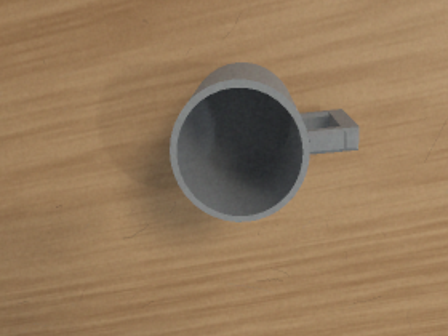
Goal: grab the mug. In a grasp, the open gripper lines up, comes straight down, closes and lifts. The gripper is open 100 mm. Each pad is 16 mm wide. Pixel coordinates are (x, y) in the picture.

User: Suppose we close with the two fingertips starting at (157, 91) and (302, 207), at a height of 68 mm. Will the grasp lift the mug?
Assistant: Yes
